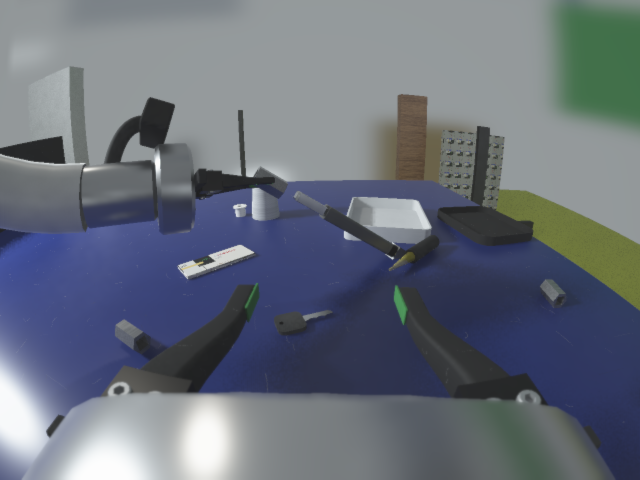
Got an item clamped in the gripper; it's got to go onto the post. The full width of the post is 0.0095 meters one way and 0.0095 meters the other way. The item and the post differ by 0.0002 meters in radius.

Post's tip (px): (295, 194)
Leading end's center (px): (283, 190)
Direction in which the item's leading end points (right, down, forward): [0.81, 0.44, 0.39]
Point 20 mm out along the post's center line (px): (278, 185)
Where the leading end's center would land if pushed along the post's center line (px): (294, 196)
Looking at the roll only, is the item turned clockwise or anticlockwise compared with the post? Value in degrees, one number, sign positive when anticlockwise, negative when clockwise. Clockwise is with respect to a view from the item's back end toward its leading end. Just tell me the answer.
-8
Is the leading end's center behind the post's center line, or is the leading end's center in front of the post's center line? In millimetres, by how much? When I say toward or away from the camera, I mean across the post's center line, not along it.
Unclear from this view: probably between 6.0 mm in front and 5.0 mm behind. A closer look or another angle would help.
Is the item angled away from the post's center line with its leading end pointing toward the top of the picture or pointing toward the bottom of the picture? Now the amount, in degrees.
0 degrees
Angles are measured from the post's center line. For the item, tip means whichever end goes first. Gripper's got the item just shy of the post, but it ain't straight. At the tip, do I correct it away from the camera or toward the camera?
Away
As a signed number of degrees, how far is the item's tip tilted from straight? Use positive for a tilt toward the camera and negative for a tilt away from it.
+7°
